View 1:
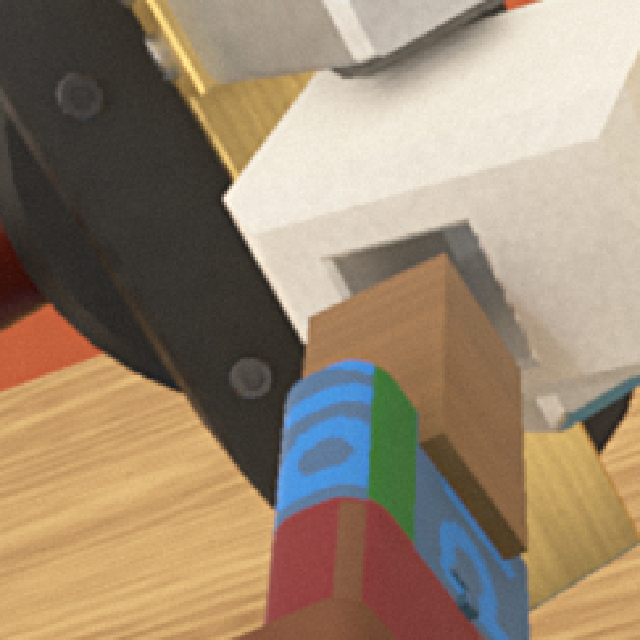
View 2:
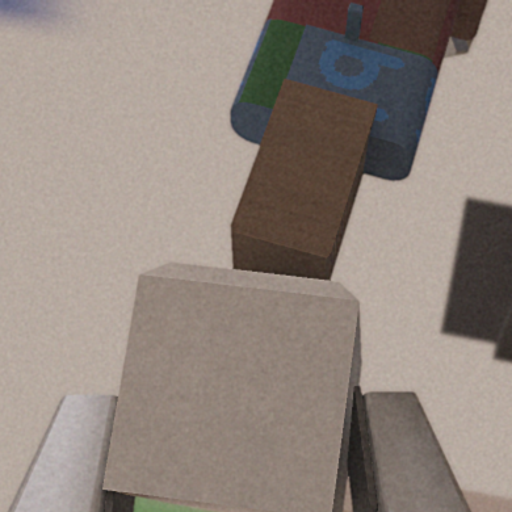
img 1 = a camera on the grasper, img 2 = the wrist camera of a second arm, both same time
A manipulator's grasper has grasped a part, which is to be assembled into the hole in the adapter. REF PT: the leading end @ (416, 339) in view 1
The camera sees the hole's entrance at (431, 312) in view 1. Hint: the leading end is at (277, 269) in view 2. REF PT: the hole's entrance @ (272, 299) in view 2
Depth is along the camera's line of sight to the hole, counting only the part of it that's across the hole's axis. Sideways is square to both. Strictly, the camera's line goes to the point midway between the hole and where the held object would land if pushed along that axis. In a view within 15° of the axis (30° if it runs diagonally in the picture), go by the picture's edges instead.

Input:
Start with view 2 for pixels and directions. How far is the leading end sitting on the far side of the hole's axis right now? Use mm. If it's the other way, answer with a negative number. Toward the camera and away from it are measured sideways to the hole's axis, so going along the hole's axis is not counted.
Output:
-0.2
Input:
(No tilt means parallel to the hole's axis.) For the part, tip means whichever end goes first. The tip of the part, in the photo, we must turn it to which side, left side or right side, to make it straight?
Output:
right
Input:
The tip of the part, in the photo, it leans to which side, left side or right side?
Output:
left
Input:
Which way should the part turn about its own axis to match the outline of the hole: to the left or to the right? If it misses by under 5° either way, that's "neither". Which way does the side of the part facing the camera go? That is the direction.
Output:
neither
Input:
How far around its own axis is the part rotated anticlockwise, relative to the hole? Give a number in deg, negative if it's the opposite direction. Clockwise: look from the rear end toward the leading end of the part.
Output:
4
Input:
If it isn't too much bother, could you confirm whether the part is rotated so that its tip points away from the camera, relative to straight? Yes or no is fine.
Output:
No
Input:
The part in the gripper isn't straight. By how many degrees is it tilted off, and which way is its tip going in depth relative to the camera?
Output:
13°, tip toward the camera
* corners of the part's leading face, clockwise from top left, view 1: (314, 313), (443, 253), (515, 363), (391, 419)
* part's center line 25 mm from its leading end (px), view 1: (410, 580)
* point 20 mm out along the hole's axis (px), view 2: (298, 121)
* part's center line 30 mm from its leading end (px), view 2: (350, 55)
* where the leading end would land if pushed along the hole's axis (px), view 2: (273, 299)
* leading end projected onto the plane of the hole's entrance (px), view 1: (430, 314)
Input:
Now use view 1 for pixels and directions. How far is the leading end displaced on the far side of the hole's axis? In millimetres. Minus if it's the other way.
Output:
0.2
